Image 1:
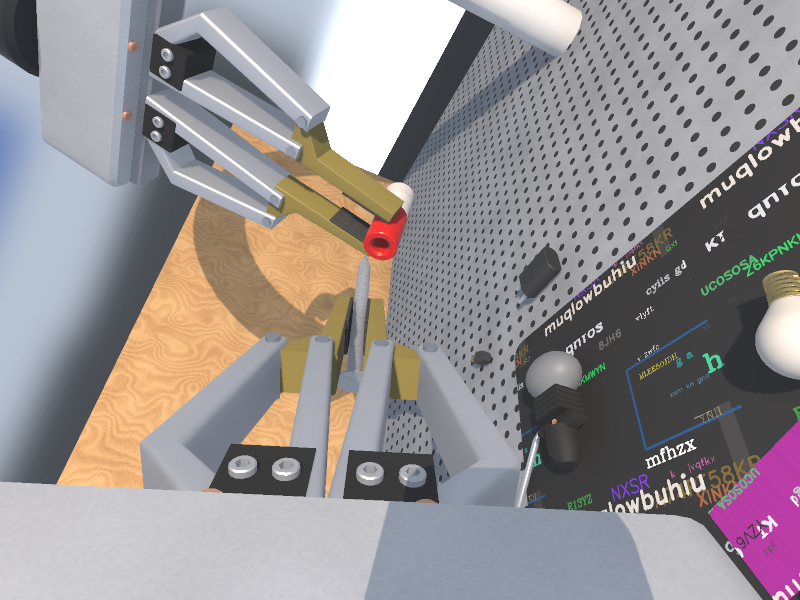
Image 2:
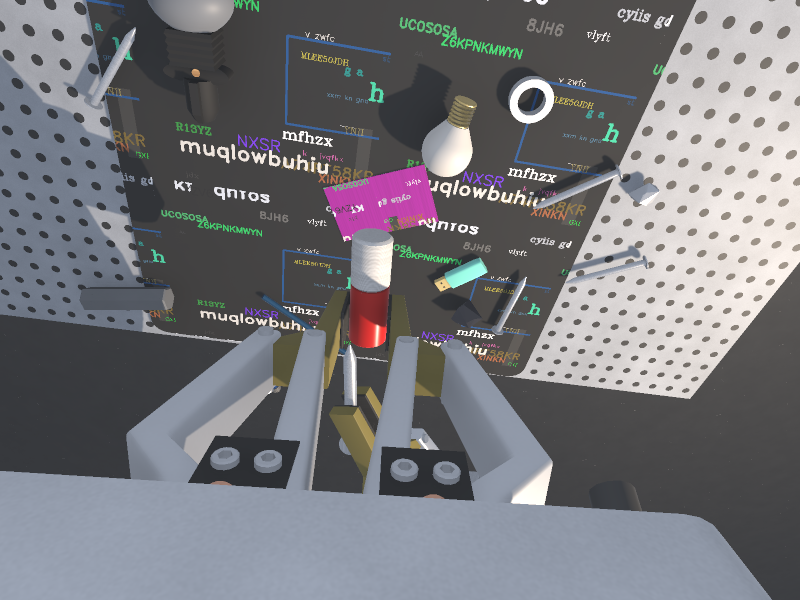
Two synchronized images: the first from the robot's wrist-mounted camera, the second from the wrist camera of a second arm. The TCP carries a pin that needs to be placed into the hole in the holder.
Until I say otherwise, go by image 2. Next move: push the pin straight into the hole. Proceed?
No. Swing the pin's tail end 2° left and 10° closer to the camera, pivoting on its tip. Shift the pin 7 mm right and 4 mm farther from the camera. Then push it straight in.
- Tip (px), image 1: (365, 255)
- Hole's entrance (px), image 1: (380, 246)
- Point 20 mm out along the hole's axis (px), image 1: (369, 274)
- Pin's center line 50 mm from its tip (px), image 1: (357, 338)
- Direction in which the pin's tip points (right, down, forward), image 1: [0.02, -0.71, 0.71]
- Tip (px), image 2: (349, 344)
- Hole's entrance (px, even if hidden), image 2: (367, 337)
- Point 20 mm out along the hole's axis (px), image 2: (365, 375)
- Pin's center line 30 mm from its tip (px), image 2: (350, 391)
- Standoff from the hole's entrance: 2 mm
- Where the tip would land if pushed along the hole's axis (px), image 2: (349, 341)
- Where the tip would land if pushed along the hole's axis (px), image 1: (366, 253)
